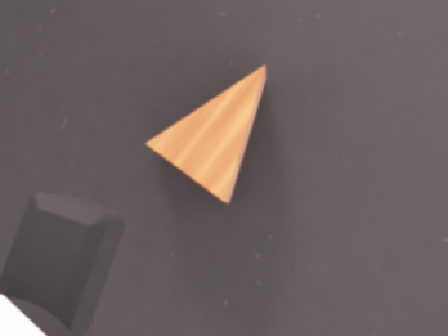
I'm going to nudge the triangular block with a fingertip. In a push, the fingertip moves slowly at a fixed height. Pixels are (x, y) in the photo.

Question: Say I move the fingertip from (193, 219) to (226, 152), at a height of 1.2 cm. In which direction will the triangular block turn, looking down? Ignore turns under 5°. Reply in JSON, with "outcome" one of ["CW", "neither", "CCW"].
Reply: {"outcome": "CCW"}

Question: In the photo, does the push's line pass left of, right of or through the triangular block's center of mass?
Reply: Right of it

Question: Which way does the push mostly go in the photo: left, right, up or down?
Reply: up
